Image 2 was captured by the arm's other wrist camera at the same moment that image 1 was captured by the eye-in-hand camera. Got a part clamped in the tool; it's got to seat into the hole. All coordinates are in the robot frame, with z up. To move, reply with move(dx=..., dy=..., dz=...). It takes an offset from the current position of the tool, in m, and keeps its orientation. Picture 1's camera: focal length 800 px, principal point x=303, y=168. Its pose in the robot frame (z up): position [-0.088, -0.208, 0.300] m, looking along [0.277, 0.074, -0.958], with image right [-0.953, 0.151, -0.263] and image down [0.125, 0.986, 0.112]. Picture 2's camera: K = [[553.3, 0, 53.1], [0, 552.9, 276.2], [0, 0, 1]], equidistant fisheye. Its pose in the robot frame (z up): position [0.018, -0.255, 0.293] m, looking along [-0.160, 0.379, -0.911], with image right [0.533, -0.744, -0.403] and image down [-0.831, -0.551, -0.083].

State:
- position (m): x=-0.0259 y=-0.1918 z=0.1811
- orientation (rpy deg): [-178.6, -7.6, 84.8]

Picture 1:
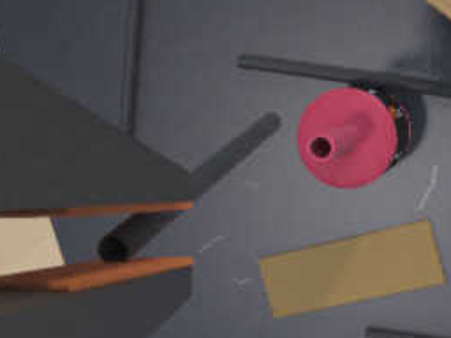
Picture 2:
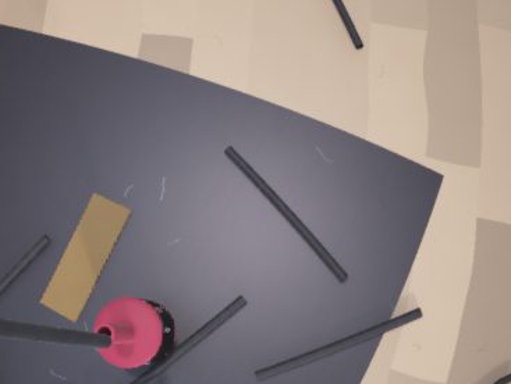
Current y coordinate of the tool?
-0.1918 m
